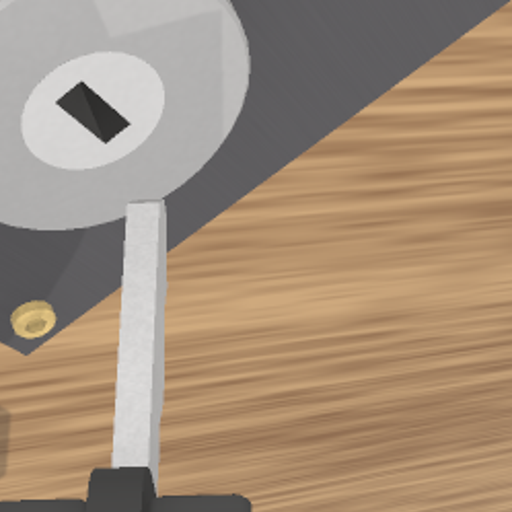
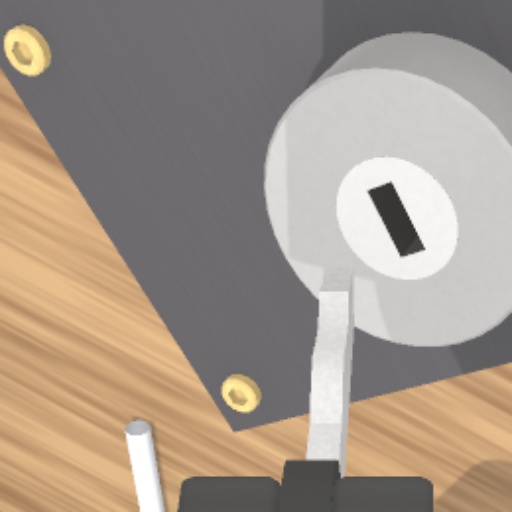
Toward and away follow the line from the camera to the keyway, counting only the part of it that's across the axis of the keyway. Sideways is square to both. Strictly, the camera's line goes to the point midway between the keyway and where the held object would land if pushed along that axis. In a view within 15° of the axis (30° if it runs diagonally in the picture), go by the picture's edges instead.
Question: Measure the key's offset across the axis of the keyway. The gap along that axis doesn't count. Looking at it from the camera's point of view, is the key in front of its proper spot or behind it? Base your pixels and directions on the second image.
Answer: behind

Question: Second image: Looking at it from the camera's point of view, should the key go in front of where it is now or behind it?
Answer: front

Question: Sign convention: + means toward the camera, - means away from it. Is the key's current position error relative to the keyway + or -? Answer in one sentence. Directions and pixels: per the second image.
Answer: The error is -.

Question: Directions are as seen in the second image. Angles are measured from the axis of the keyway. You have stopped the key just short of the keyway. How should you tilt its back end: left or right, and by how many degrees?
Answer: Left, 20°

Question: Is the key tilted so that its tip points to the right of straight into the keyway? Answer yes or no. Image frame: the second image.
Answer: no

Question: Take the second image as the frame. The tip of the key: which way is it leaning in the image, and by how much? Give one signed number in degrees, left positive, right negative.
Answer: 20°

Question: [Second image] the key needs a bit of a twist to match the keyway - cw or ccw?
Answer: ccw

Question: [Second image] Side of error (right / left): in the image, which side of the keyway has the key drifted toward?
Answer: Left

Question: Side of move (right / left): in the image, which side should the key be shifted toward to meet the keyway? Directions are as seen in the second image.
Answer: Right
